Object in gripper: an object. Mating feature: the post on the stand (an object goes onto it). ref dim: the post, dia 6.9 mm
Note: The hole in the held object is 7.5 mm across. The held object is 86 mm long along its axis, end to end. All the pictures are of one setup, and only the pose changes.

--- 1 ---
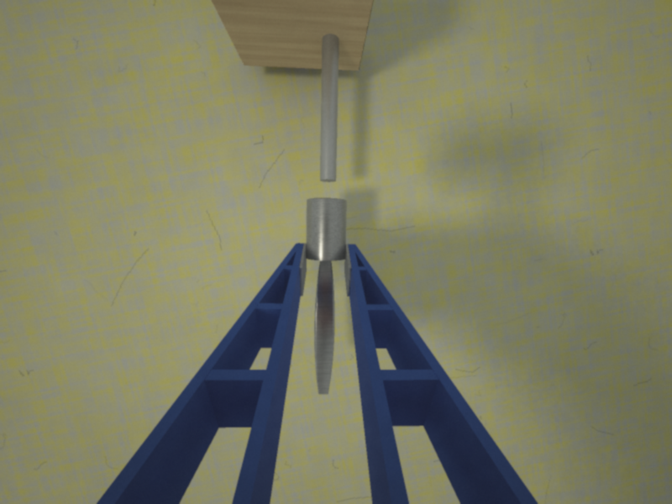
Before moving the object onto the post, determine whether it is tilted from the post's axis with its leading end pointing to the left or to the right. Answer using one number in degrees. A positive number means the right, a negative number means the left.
0.0
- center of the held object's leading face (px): [326, 200]
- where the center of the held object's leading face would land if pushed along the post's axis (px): [327, 180]

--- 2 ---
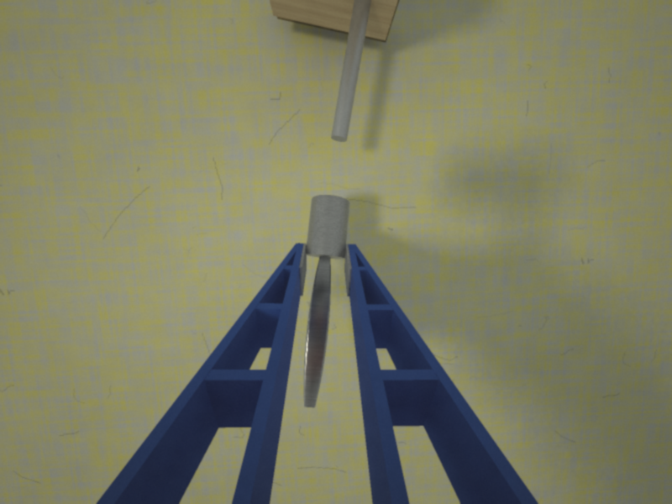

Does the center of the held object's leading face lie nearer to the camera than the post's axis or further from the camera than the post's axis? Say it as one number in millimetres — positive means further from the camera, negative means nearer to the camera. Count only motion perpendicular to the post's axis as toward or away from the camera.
1

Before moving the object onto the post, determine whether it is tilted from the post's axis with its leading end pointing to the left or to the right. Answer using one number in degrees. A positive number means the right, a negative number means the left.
-3.8
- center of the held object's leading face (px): [330, 200]
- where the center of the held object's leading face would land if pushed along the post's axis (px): [341, 140]

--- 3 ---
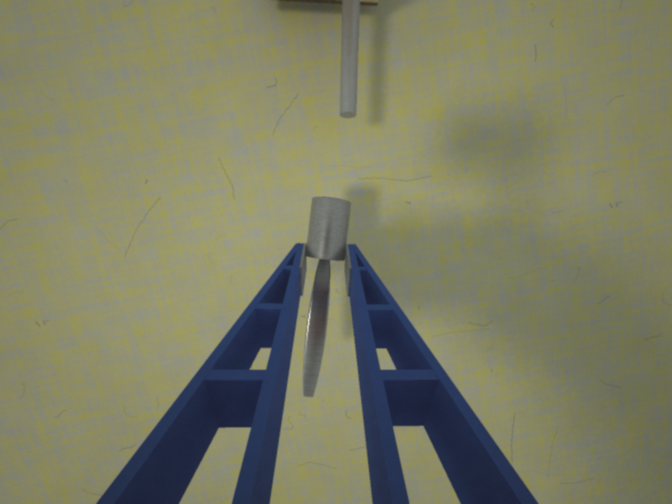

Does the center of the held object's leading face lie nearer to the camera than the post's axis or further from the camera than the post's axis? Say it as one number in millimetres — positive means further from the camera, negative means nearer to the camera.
0

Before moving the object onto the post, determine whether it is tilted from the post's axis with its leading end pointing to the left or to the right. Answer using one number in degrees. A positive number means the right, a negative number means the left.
5.6
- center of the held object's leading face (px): [331, 200]
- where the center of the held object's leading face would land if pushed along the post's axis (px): [333, 114]

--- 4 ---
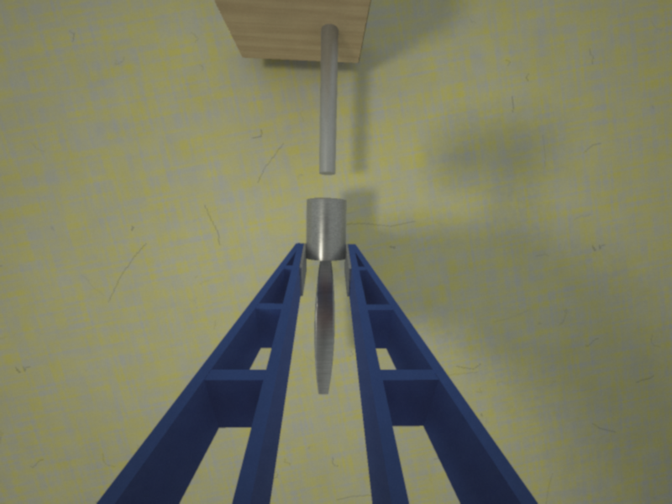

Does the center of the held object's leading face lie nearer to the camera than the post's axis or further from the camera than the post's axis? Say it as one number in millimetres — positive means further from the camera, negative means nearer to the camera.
0

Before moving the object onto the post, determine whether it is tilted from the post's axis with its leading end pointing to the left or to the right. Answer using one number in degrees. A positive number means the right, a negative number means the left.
0.0
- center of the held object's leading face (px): [326, 200]
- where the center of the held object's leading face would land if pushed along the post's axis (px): [327, 173]

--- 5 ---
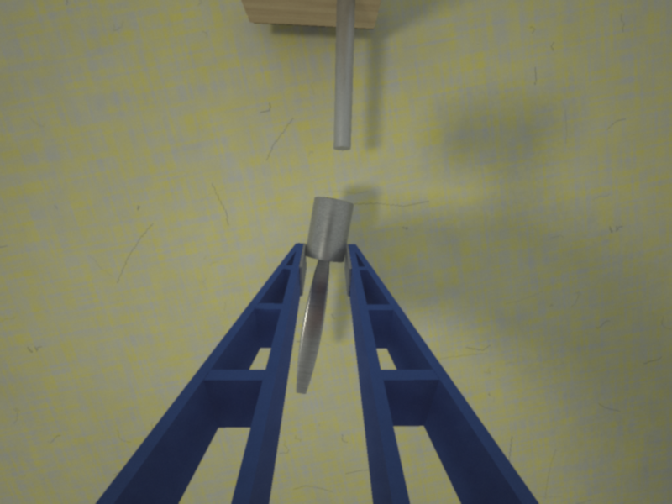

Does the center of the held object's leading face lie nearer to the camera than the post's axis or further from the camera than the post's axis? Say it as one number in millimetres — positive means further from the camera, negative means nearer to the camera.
3

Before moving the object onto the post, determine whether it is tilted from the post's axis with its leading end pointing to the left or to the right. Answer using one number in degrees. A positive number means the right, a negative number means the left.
8.6
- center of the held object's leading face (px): [334, 200]
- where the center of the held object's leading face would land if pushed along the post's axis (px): [335, 150]

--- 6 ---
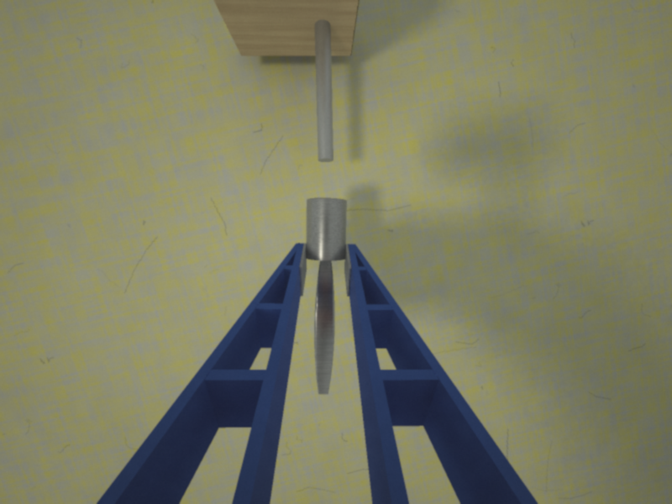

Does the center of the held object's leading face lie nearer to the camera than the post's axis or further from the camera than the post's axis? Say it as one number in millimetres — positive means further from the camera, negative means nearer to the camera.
-8

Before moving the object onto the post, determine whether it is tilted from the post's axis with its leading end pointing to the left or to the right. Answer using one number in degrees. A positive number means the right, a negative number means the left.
2.4
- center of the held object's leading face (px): [326, 200]
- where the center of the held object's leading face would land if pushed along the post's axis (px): [325, 155]
